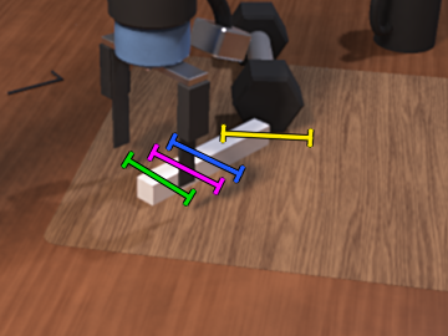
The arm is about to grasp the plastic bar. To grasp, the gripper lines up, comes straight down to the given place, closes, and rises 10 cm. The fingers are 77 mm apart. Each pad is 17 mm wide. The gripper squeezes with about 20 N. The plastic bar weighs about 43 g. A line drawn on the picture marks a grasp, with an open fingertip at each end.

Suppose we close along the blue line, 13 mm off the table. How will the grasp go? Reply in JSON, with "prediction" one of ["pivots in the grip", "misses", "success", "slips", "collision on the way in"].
{"prediction": "success"}
